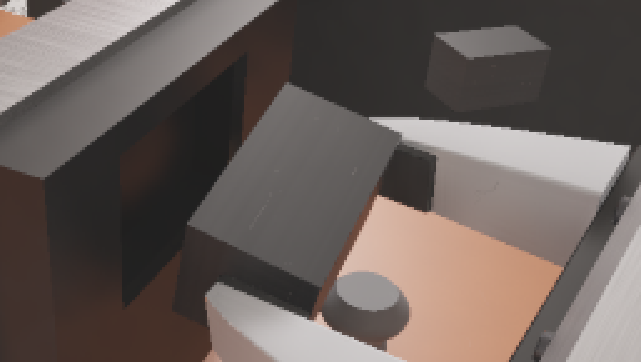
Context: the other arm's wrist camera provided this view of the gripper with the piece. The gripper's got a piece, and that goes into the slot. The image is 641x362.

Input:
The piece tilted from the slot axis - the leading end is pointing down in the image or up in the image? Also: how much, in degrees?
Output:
Up, 8°
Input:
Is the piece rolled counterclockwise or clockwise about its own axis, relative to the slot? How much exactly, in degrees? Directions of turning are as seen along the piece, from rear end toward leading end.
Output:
Counterclockwise, 12°
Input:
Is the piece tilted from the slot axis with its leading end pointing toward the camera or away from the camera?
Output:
Toward
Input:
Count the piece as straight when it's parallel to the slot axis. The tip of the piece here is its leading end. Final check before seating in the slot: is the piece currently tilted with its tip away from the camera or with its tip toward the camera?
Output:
It is tilted with its tip 9° toward the camera.
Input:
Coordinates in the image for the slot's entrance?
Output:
(188, 174)
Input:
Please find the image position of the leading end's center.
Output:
(230, 194)
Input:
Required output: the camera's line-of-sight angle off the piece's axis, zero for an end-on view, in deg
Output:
79°
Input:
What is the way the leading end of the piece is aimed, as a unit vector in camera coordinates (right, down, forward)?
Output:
[-0.89, -0.42, 0.14]
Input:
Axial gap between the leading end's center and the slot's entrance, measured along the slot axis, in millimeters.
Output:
9.1 mm
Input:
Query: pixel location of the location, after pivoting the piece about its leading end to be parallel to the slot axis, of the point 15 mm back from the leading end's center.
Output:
(300, 215)
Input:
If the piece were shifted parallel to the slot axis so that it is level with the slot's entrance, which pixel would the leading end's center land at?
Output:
(189, 181)
